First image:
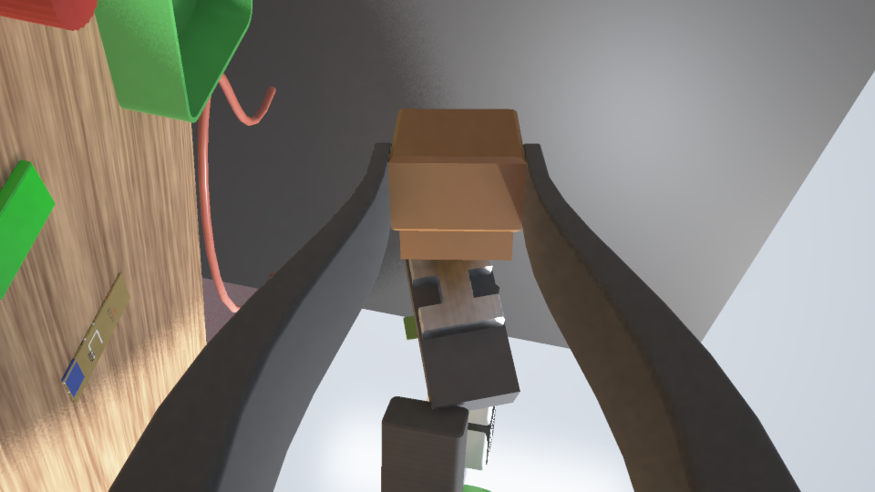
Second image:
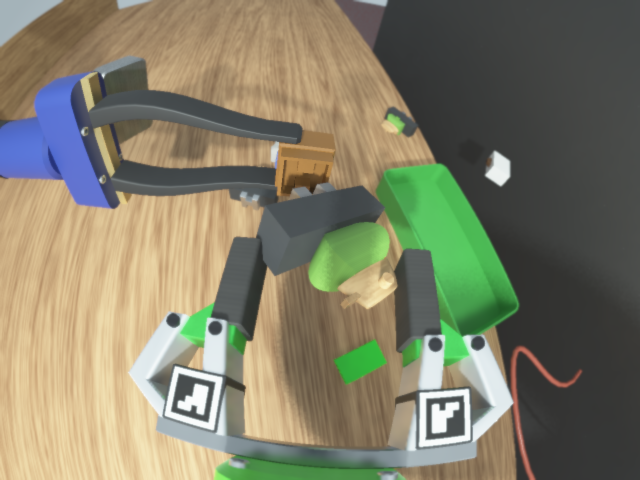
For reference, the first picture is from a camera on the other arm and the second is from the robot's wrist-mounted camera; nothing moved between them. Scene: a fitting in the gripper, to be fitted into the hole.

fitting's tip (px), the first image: (455, 286)
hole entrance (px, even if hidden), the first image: (456, 230)
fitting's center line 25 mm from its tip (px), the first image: (452, 316)
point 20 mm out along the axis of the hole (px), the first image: (455, 301)
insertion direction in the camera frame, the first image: [-0.01, -0.84, -0.54]
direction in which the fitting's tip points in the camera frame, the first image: [0.01, -0.38, -0.93]
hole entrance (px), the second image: (303, 179)
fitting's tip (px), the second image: (303, 202)
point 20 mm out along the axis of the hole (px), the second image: (303, 210)
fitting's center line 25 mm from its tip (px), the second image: (340, 244)
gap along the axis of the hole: 15 mm
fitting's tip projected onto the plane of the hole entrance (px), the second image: (303, 179)
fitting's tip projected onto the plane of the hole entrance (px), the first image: (456, 231)
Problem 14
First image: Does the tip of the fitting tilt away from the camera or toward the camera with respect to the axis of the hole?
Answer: toward
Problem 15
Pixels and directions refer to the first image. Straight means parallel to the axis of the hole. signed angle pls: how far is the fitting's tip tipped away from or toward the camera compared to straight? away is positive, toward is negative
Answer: -35°
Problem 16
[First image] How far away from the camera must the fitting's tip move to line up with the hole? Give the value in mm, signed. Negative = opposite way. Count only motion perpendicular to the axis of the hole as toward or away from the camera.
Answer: 0
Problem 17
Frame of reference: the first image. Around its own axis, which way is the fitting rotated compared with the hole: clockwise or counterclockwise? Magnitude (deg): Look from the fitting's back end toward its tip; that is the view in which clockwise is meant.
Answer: 12 deg clockwise
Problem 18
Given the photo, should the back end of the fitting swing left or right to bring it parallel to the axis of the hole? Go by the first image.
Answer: right
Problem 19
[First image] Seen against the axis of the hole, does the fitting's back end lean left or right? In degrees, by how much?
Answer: 2 deg left
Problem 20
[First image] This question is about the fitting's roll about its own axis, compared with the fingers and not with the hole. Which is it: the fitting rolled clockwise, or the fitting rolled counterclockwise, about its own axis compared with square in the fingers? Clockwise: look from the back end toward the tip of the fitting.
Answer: clockwise
